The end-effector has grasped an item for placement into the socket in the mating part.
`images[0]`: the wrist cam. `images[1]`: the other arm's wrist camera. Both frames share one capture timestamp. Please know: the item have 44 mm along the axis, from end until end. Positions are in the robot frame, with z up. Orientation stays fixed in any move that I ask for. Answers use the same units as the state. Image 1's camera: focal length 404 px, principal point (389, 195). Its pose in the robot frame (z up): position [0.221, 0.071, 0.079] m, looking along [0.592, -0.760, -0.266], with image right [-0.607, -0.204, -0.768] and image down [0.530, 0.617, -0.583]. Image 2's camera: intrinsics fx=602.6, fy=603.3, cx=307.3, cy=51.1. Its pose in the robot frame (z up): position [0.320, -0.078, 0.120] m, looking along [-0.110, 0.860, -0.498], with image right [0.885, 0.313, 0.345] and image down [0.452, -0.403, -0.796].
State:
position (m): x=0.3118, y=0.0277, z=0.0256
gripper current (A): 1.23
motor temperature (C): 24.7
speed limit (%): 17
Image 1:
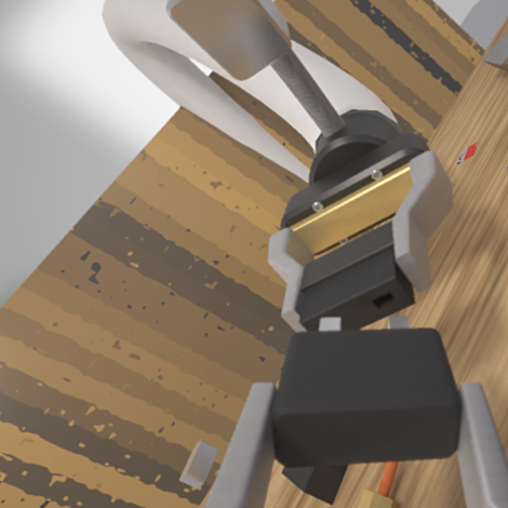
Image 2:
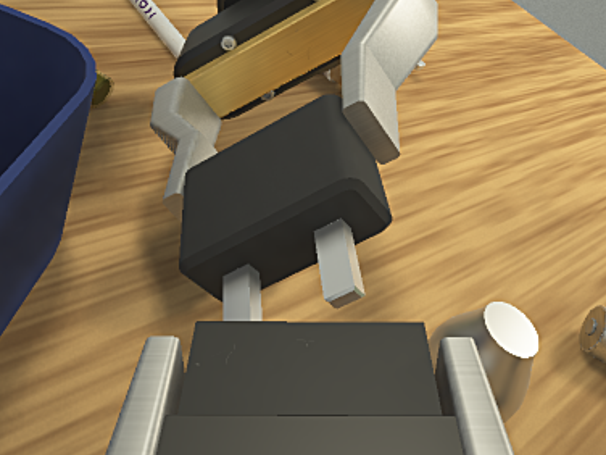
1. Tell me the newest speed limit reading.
17%

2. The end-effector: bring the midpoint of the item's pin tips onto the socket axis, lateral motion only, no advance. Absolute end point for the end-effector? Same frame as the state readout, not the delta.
x=0.3144, y=0.0286, z=0.0267

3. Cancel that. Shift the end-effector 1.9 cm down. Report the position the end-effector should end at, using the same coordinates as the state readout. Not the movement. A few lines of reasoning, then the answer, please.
Now at x=0.3118, y=0.0277, z=0.0256
Move by x=0.0000, y=0.0000, z=-0.0190
x: 0.3118 + 0.0000 = 0.3118
y: 0.0277 + 0.0000 = 0.0277
z: 0.0256 - 0.0190 = 0.0066
=> x=0.3118, y=0.0277, z=0.0066
